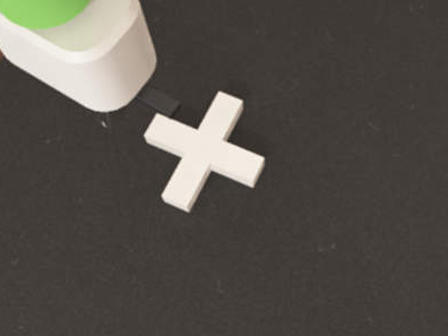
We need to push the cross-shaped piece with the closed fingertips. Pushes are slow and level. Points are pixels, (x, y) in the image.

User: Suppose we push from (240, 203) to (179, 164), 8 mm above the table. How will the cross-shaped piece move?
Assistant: It slides, and turns clockwise by about 30° (seen from above).
